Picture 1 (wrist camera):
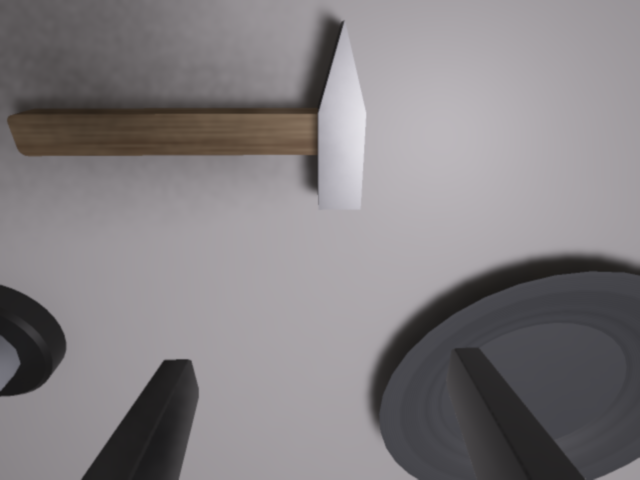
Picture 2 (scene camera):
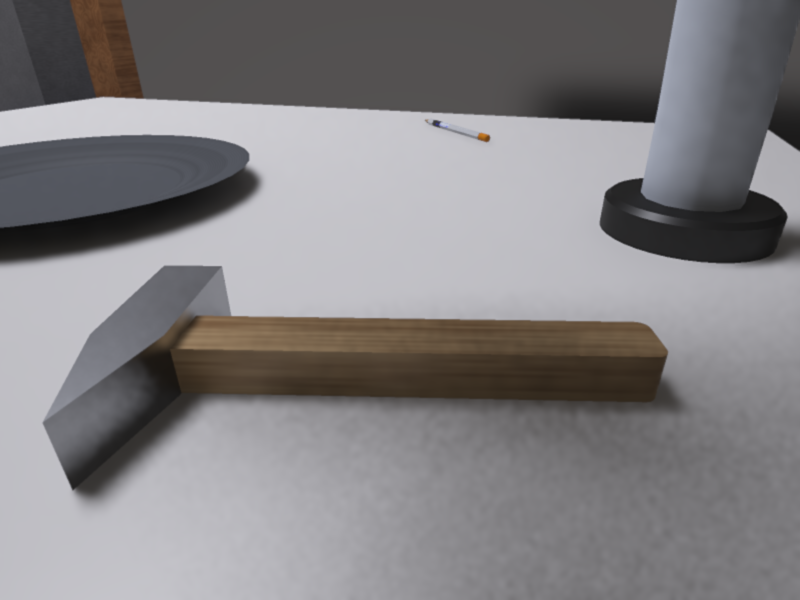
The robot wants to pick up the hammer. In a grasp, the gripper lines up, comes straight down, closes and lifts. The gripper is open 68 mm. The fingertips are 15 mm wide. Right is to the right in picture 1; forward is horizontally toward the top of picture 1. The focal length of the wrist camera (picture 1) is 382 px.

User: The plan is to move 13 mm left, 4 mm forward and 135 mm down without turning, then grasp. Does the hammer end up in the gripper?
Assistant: No

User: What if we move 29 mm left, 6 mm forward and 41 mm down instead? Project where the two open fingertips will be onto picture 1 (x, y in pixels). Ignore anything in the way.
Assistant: [139, 272] and [332, 265]

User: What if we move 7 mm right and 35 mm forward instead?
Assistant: [201, 264] and [502, 252]

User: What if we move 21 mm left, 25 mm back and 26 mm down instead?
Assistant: [166, 369] and [356, 362]

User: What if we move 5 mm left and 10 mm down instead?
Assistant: [186, 348] and [420, 339]

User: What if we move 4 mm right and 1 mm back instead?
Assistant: [210, 377] and [462, 367]

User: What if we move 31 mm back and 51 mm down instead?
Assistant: [238, 332] and [398, 326]

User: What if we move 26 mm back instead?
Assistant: [209, 437] and [434, 428]

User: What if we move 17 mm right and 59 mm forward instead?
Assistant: [233, 160] and [580, 147]
